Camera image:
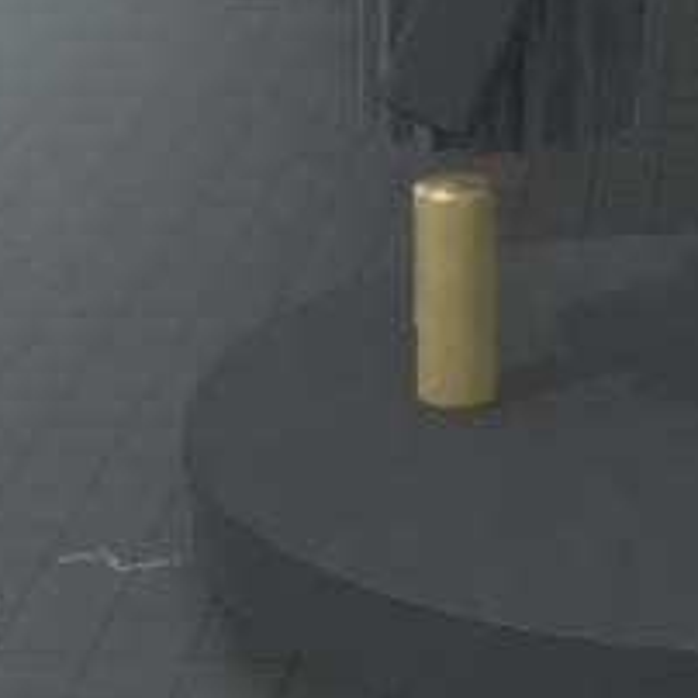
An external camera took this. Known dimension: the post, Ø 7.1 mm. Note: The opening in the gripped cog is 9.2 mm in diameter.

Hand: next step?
Move the gripped cog 3.7 mm to the left and 6.1 mm nearer to the camera. Then push it straight on.

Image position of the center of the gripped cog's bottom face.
(497, 118)

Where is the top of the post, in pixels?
(455, 182)

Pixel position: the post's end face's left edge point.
(420, 183)

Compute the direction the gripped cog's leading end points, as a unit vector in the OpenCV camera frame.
[0.01, 0.90, 0.43]

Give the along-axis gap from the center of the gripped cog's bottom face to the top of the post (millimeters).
4.1

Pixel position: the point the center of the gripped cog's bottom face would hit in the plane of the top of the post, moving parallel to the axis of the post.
(497, 163)

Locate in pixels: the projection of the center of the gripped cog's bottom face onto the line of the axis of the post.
(455, 136)
